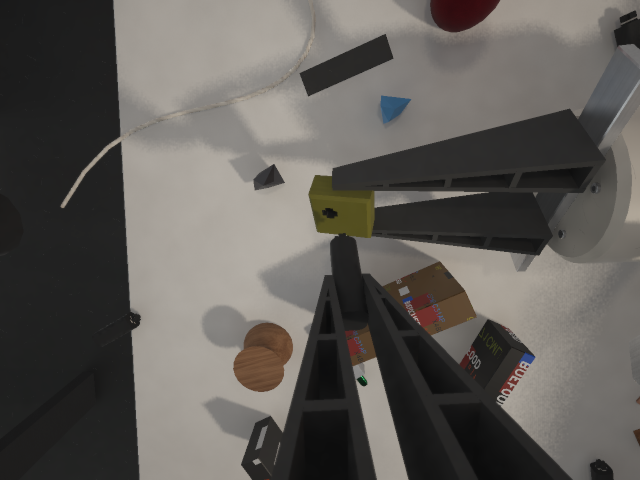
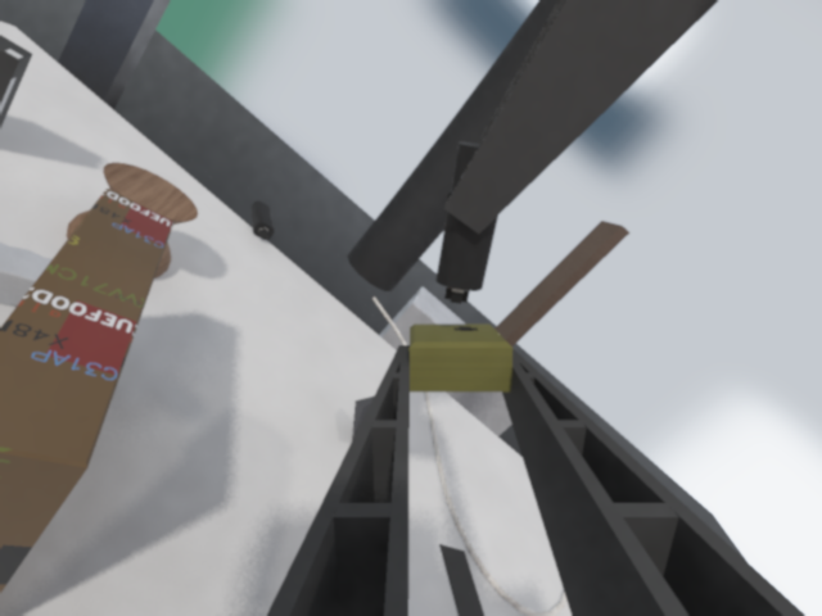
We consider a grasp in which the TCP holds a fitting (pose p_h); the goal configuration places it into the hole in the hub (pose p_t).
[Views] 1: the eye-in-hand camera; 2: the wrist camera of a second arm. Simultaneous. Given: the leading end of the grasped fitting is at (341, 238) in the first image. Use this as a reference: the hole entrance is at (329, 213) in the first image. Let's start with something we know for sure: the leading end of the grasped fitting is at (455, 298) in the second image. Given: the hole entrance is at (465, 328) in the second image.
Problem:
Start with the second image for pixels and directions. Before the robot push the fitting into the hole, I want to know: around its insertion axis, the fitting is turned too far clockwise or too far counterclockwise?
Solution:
Too far clockwise

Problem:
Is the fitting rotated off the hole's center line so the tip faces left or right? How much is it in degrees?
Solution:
9° left

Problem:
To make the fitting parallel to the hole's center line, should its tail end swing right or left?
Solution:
Left

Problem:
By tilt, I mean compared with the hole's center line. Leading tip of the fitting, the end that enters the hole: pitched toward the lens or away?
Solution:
Away

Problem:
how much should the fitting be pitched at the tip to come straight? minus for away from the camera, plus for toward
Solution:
+16°

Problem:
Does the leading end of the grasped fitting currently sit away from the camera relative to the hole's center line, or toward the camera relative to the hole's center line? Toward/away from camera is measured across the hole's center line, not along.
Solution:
Toward

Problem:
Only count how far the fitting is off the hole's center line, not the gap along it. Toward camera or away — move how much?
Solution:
9 mm away from the camera.

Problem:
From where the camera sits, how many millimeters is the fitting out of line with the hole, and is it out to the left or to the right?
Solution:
4 mm, to the left

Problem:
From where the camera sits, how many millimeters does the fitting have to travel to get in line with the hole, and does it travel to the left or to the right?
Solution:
4 mm, to the right
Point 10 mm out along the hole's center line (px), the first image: (325, 227)
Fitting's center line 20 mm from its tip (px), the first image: (345, 268)
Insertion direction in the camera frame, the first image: [0.23, -0.79, 0.56]
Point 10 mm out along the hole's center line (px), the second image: (466, 301)
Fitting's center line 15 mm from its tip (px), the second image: (464, 256)
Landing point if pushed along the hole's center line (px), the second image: (455, 334)
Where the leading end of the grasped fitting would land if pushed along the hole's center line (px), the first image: (346, 220)
